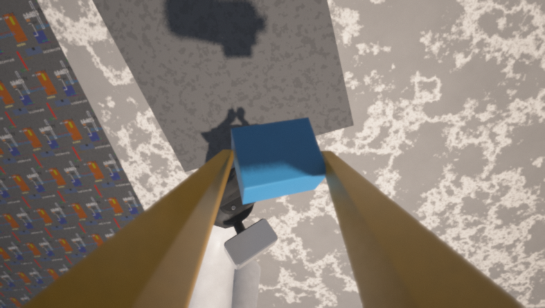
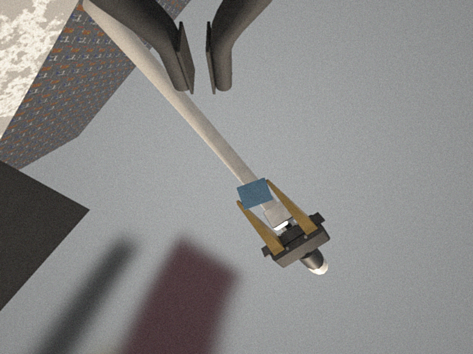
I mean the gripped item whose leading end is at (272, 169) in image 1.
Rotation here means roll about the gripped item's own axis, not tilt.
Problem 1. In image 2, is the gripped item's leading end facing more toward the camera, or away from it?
toward
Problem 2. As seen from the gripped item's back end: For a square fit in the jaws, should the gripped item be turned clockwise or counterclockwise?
clockwise
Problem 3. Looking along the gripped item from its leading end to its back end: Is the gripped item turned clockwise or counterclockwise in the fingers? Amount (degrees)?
clockwise, 15°
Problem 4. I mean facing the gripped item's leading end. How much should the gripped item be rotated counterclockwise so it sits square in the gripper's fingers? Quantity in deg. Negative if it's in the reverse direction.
15
